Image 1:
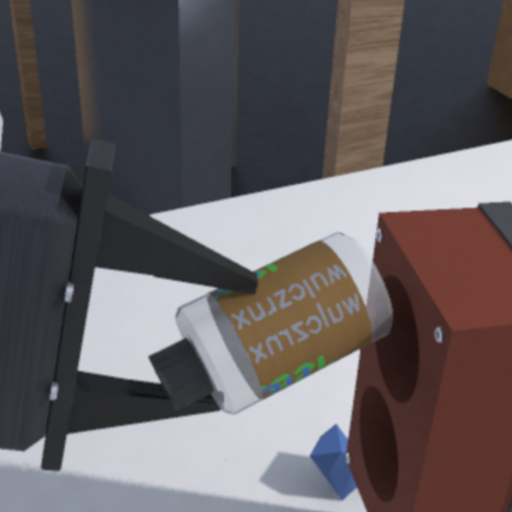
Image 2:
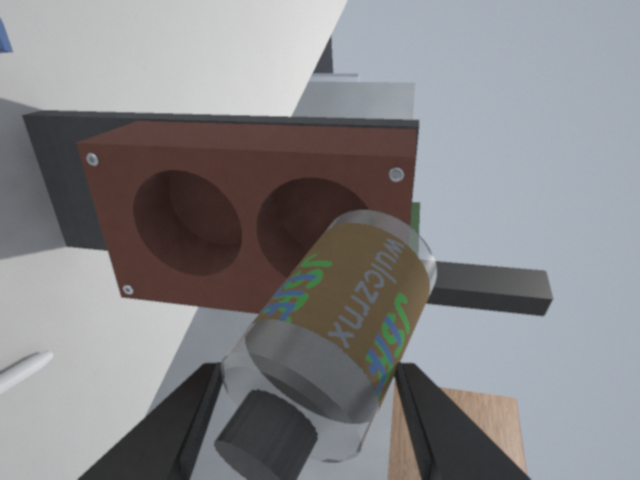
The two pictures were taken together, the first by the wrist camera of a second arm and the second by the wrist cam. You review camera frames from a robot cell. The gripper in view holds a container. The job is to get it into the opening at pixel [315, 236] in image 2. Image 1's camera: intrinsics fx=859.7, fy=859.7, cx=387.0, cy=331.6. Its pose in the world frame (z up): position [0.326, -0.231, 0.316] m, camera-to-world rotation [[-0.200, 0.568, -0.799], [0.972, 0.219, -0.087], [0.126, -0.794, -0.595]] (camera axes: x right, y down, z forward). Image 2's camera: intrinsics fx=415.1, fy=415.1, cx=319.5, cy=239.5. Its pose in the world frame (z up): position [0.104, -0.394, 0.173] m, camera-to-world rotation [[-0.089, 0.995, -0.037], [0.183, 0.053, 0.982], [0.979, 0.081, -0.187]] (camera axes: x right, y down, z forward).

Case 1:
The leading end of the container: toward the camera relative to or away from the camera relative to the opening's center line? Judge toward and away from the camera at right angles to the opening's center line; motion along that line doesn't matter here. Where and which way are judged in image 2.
toward
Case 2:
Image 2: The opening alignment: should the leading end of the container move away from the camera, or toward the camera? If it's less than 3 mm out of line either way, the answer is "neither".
away
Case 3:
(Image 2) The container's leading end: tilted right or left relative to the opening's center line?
right
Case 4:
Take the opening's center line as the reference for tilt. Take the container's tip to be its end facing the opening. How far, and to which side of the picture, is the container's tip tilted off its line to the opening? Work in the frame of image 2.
13° to the right
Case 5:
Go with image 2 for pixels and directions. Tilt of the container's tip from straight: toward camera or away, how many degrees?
Toward, 16°
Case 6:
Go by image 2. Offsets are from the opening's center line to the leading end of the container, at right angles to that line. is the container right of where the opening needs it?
yes
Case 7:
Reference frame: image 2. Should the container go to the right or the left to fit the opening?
It should go to the left.
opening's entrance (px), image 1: (395, 339)
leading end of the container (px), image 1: (365, 281)
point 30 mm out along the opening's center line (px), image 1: (307, 348)
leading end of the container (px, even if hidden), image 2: (380, 255)
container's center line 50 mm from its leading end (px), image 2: (298, 389)
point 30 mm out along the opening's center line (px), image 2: (292, 284)
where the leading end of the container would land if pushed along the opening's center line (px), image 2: (383, 237)
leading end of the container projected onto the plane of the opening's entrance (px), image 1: (402, 278)
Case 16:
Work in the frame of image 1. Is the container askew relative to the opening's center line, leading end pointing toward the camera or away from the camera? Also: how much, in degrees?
toward, 1°
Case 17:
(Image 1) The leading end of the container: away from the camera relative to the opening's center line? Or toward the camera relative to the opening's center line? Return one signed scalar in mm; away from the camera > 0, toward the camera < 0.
-12.7
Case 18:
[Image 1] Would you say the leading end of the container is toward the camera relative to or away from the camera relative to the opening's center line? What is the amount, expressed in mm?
toward, 12.7 mm
